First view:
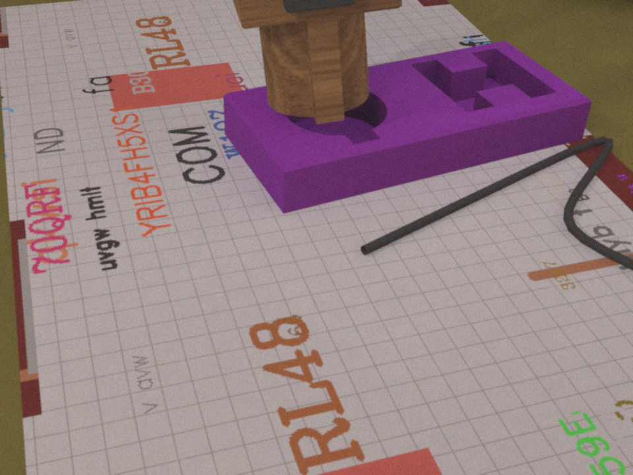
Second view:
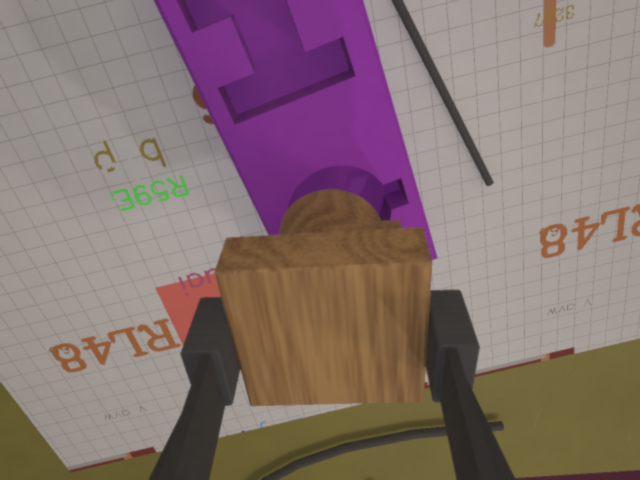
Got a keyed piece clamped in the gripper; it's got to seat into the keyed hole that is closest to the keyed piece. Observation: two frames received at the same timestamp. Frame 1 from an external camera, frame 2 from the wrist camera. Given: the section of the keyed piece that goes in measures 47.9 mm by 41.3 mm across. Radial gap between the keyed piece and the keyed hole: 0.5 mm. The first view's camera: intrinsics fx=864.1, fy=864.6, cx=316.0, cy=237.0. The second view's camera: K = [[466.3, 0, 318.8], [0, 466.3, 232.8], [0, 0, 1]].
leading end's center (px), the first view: (318, 96)
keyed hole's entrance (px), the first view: (335, 108)
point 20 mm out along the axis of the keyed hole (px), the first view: (337, 63)
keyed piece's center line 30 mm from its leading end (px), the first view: (311, 24)
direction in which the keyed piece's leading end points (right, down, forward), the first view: [0.08, 0.85, 0.51]
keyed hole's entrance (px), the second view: (339, 215)
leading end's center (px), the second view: (331, 234)
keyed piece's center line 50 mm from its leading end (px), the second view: (329, 324)
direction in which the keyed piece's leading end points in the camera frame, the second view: [0.03, -0.56, 0.83]
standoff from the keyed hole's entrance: 3.5 mm
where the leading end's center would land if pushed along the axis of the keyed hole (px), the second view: (330, 230)
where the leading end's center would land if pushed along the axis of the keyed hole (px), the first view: (318, 104)
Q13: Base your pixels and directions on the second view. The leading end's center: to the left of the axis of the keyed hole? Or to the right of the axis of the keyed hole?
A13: left
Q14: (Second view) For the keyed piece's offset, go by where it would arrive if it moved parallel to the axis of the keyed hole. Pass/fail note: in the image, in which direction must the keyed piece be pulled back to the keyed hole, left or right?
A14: Right
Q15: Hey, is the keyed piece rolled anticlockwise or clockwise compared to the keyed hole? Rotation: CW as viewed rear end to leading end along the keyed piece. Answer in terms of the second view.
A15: clockwise
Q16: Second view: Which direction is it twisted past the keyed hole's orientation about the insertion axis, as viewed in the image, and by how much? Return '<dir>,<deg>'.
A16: clockwise,15
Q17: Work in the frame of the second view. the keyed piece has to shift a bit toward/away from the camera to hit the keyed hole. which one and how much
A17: toward, 5.6 mm
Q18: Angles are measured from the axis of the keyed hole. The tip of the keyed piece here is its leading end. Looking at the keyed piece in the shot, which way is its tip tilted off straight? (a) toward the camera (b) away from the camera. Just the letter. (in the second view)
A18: a
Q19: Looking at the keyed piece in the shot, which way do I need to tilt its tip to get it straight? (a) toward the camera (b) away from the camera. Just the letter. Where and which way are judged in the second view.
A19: b
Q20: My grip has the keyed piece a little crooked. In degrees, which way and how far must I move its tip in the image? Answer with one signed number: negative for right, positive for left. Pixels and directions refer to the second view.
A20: 8°
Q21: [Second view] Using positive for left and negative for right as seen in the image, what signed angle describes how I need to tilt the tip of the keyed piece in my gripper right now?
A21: 8°
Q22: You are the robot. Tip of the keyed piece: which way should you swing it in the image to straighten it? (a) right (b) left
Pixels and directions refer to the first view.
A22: b
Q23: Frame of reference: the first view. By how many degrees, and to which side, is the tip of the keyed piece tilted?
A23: 7° to the right
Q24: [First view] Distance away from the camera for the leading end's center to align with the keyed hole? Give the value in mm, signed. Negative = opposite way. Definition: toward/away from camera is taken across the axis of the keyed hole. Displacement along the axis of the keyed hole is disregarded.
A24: -2.8
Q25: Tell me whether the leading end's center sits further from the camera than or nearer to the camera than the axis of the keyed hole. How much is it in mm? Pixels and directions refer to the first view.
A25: further, 2.8 mm
